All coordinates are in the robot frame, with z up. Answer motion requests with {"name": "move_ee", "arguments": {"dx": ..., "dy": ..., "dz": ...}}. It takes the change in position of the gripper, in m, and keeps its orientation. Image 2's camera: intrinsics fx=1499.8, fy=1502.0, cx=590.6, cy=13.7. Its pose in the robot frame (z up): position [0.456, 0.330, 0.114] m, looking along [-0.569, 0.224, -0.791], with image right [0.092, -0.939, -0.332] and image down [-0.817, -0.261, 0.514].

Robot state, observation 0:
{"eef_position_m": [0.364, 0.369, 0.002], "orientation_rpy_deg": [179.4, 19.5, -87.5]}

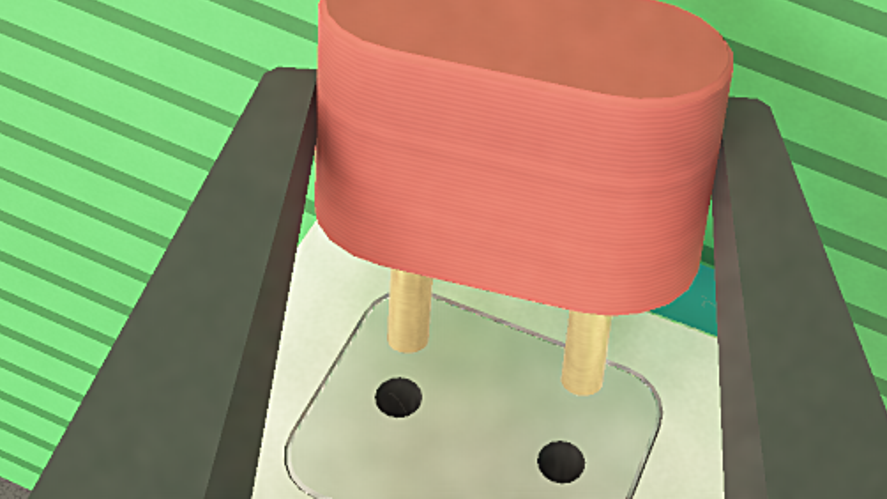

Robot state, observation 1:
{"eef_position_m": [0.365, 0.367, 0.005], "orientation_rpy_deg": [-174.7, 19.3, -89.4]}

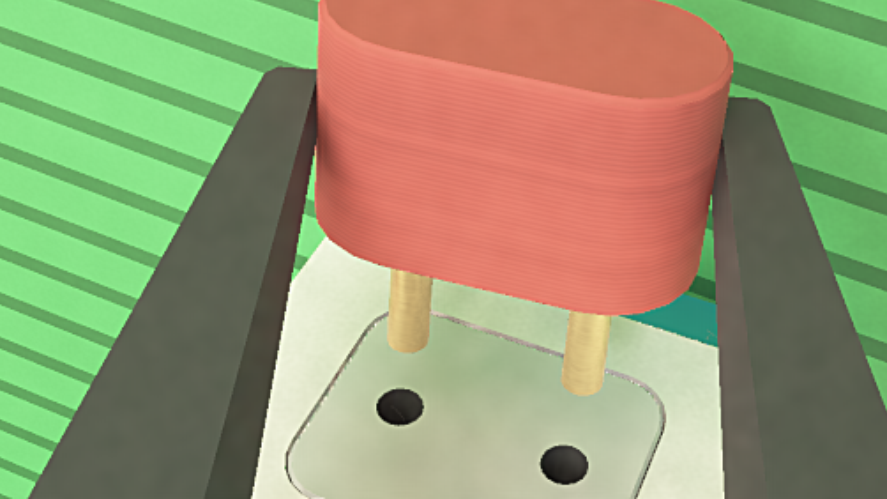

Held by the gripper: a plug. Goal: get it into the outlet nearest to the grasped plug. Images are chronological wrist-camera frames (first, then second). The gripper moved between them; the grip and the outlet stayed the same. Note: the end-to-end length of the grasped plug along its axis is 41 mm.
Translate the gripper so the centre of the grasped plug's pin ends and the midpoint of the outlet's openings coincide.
{"name": "move_ee", "arguments": {"dx": -0.008, "dy": 0.000, "dz": 0.003}}

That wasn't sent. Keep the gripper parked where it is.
{"name": "move_ee", "arguments": {"dx": 0.000, "dy": 0.000, "dz": 0.000}}
